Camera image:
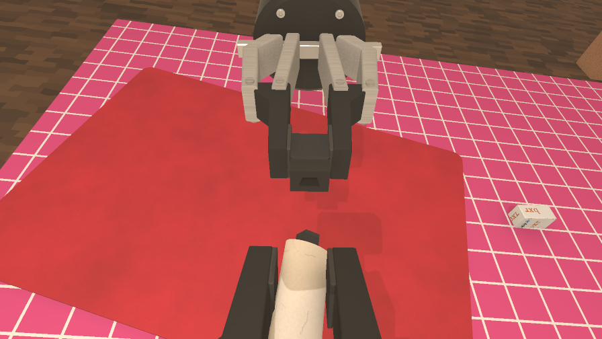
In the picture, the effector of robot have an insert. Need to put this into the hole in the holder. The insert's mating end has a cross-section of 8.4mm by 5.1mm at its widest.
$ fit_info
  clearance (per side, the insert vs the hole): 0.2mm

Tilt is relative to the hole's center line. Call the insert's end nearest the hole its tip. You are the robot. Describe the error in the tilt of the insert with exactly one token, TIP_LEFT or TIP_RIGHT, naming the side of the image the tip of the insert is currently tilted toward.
TIP_RIGHT

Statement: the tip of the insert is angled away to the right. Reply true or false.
true

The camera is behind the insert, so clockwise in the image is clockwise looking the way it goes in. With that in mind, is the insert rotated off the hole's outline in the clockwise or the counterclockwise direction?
It's rotated off in the clockwise direction.

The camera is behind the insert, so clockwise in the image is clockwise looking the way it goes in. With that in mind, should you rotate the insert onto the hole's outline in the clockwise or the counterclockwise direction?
Rotate it in the counterclockwise direction.
